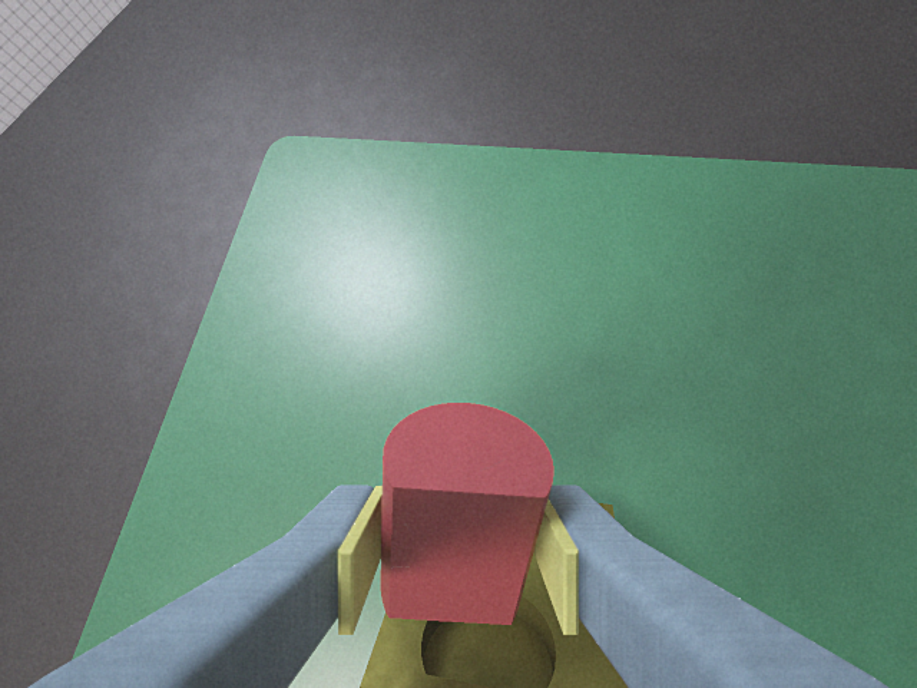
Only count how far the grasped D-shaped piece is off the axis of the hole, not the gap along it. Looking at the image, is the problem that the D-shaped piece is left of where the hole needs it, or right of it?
It's left of it.

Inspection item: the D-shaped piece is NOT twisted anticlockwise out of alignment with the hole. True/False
False

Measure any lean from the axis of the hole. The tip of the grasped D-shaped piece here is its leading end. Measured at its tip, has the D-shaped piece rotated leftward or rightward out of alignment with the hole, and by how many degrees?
Leftward, 6°

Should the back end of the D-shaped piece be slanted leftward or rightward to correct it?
It should be slanted leftward.

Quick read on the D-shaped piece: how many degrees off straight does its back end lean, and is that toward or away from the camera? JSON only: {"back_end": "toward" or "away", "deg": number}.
{"back_end": "toward", "deg": 5}

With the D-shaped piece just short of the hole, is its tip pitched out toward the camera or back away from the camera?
Back away from the camera
